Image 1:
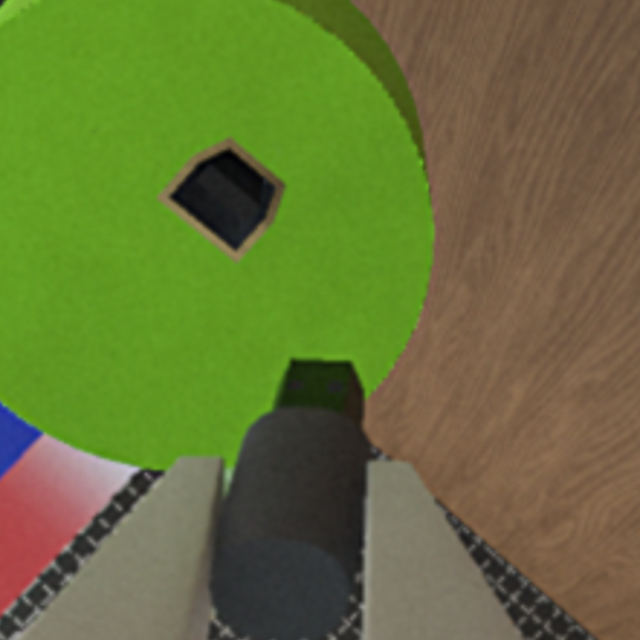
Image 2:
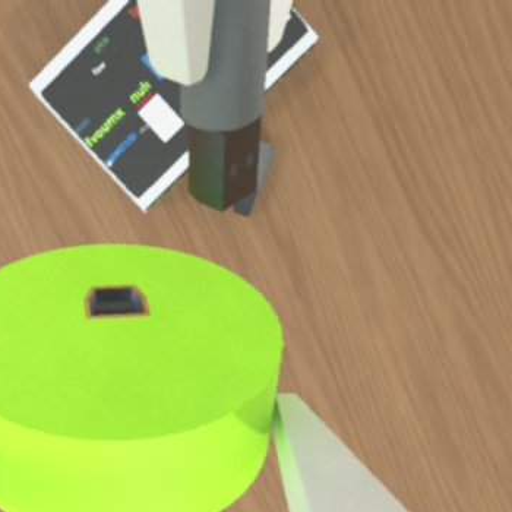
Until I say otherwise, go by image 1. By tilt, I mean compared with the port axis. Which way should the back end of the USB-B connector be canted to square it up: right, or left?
It should be canted right.
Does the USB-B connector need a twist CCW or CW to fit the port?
It needs a 41° twist CW.
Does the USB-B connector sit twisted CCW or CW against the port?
It sits twisted 41° CCW.
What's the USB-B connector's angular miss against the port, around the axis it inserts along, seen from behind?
41 degrees counterclockwise
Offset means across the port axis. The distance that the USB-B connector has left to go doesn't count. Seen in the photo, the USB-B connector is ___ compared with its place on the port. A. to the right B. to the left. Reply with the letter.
A
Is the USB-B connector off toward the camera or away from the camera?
away from the camera
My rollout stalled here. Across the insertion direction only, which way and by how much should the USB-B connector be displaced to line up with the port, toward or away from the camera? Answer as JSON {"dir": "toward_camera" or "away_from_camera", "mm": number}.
{"dir": "toward_camera", "mm": 11.0}
